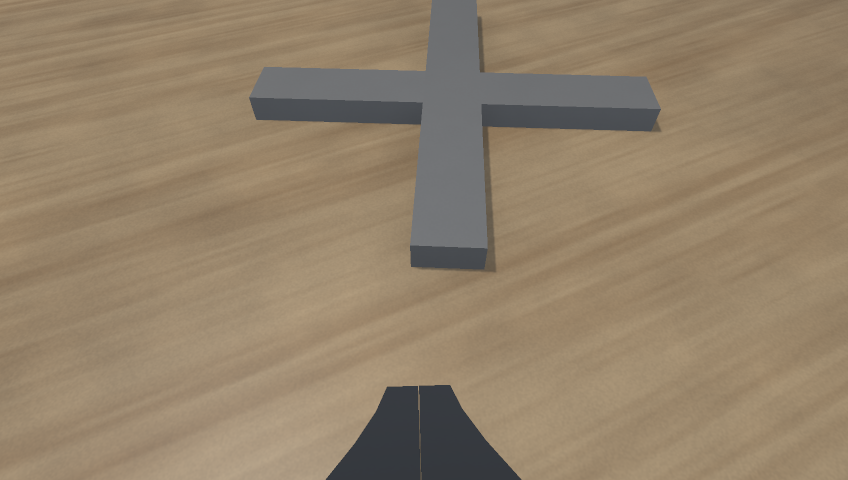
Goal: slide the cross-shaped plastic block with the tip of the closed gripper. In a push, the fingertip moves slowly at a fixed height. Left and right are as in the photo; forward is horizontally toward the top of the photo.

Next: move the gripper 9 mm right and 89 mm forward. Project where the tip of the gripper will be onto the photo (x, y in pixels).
(446, 159)

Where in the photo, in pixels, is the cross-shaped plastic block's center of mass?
(451, 98)

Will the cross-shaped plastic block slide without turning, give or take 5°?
Yes.

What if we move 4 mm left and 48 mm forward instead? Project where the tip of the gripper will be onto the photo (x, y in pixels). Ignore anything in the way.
(406, 252)
